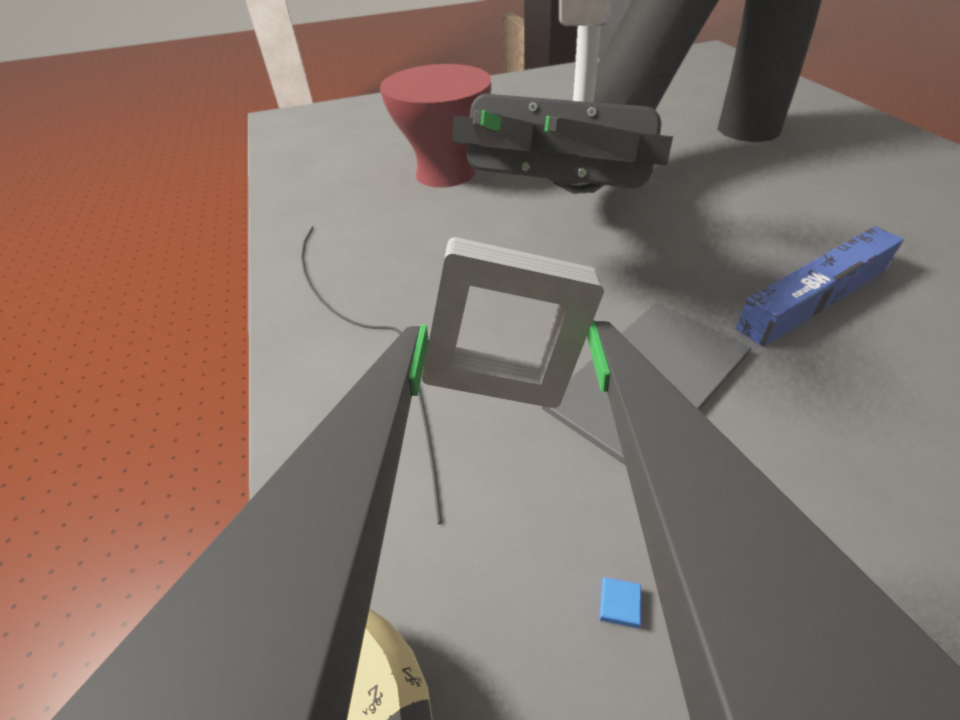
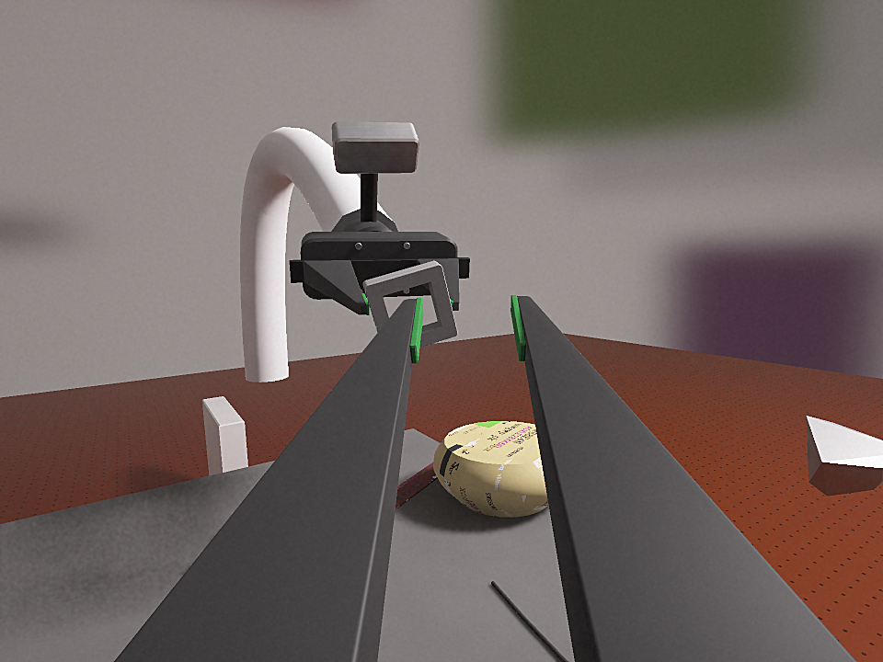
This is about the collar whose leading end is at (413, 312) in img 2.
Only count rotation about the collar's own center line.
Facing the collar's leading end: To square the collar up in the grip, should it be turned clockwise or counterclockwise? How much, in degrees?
clockwise, 15 deg
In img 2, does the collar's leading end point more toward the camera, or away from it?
toward
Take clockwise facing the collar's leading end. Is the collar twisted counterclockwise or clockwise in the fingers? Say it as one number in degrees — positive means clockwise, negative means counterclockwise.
-15
